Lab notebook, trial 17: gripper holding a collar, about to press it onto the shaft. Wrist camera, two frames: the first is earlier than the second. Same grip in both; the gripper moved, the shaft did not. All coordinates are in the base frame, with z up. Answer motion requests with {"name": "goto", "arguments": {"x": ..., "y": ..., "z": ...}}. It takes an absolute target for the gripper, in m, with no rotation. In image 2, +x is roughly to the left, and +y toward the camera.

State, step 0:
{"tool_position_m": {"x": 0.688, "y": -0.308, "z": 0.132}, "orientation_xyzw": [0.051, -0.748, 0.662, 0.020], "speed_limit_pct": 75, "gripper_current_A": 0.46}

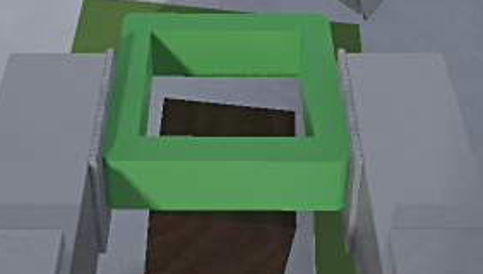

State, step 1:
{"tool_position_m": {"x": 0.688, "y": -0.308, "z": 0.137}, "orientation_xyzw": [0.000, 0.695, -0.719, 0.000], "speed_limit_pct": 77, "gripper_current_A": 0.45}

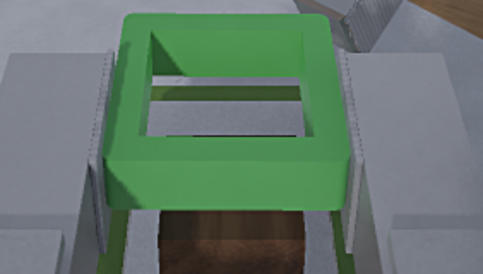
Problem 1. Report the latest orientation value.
[0.000, 0.695, -0.719, 0.000]

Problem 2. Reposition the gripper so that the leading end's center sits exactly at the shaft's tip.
{"name": "goto", "arguments": {"x": 0.687, "y": -0.308, "z": 0.125}}

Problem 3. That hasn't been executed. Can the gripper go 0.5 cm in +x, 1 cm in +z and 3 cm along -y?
{"name": "goto", "arguments": {"x": 0.693, "y": -0.338, "z": 0.147}}

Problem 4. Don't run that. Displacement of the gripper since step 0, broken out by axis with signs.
{"x": 0.000, "y": 0.000, "z": 0.005}
